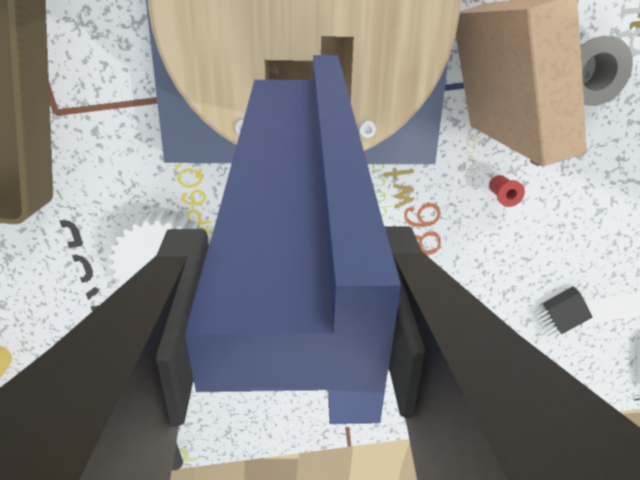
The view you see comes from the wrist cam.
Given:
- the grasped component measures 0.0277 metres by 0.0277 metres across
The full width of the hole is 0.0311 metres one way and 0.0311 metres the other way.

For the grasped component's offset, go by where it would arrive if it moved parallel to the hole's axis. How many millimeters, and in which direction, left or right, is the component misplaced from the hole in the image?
5 mm, left
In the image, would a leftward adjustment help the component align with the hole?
No
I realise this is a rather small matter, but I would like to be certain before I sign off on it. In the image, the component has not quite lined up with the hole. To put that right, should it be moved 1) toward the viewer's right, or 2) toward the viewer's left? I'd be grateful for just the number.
1
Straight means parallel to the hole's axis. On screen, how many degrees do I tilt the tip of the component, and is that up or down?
10°, down
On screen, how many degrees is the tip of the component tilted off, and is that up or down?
10°, up
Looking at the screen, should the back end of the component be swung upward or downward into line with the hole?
upward
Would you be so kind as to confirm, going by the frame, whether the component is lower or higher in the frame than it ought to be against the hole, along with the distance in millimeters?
Lower, 4 mm
